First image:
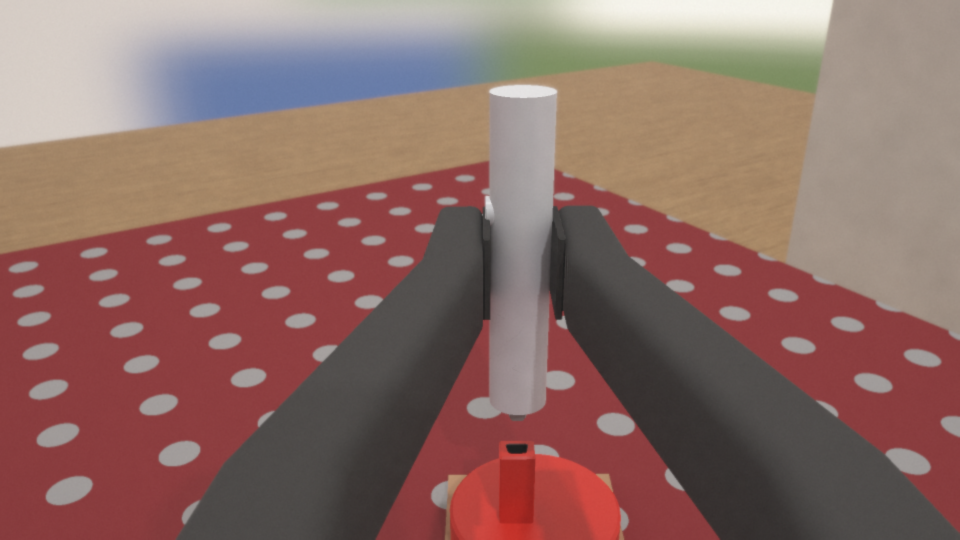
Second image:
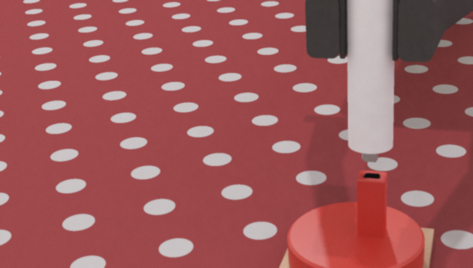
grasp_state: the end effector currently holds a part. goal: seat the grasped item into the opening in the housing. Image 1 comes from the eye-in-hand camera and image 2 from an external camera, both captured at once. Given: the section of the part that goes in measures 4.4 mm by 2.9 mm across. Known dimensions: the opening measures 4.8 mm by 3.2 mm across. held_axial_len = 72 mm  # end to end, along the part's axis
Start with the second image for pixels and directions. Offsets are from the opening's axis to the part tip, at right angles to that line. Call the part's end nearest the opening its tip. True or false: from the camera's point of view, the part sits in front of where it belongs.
True
